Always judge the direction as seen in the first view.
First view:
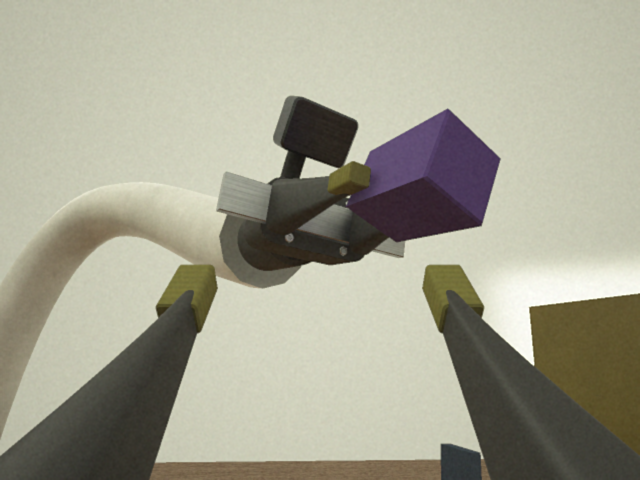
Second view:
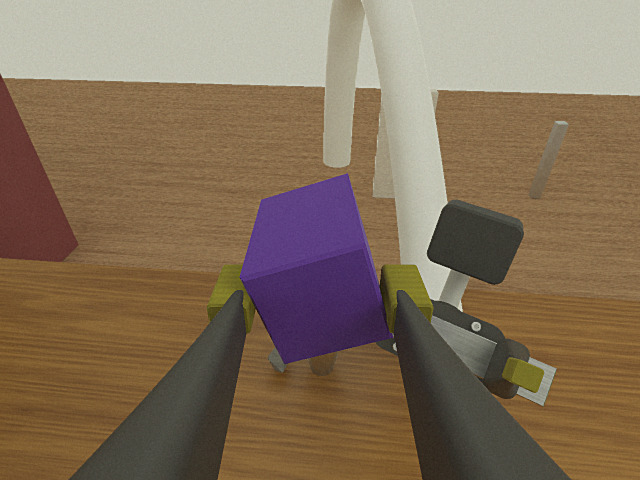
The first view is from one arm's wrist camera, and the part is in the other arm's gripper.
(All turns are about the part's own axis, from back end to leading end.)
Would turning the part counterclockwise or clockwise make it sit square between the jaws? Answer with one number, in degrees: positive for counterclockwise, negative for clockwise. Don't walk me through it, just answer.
17
